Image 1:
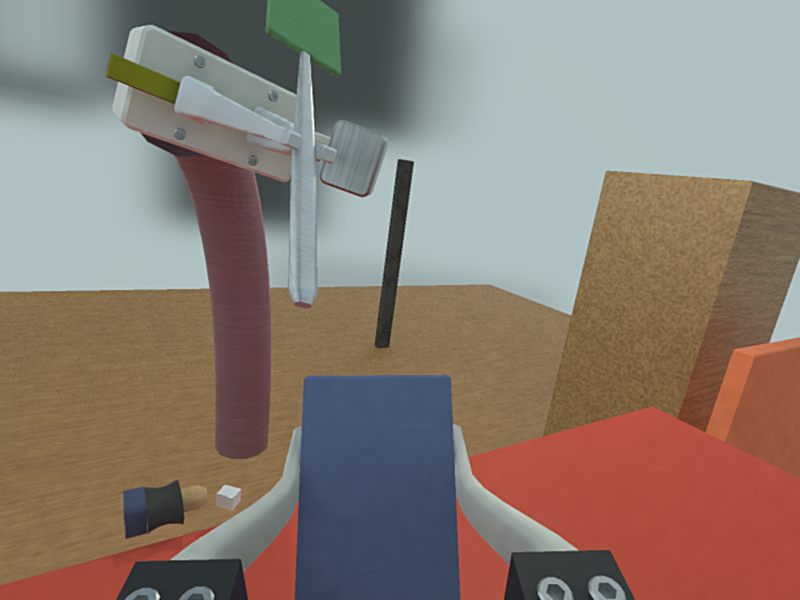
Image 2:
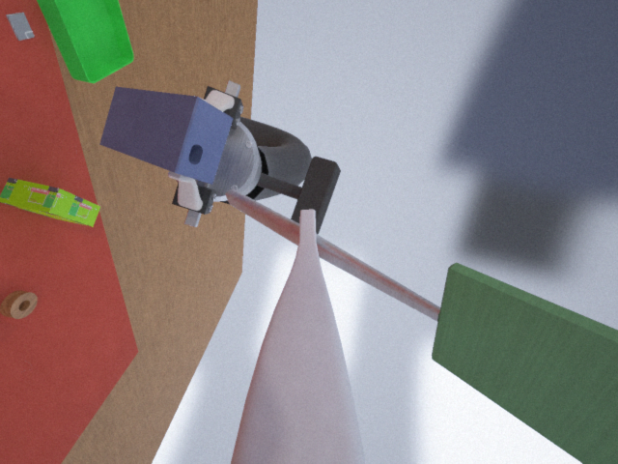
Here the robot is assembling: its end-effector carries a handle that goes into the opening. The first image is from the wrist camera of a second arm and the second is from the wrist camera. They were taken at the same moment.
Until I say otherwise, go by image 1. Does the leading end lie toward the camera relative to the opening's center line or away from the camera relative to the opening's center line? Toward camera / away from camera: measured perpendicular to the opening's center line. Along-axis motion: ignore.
toward
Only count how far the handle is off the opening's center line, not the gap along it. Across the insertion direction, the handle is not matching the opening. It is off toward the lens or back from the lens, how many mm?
Toward the lens, 8.1 mm.
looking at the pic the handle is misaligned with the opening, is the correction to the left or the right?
to the right
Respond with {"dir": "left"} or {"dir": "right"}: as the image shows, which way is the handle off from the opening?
{"dir": "left"}
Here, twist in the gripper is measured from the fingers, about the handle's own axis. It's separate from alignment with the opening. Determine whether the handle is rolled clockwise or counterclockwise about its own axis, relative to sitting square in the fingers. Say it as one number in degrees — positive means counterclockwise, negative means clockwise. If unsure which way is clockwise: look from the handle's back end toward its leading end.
1
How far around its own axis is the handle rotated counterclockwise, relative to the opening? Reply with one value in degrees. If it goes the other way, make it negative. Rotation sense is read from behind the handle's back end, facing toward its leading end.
39
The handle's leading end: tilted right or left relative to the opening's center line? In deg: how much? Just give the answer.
2° right
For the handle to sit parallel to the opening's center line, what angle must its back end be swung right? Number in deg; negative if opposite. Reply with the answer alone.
2
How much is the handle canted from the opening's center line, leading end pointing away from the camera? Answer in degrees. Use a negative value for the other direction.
-13
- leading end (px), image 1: (302, 305)
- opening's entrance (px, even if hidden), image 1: (353, 381)
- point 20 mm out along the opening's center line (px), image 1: (354, 310)
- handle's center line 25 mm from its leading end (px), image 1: (303, 227)
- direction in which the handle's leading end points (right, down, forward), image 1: [0.09, 0.88, -0.47]
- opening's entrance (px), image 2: (195, 154)
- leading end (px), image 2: (228, 195)
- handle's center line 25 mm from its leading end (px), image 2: (256, 211)
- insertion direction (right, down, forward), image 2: [-0.80, -0.32, 0.51]
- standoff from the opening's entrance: 18.9 mm
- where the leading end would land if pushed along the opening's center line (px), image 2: (204, 186)
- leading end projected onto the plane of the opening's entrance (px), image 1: (299, 377)
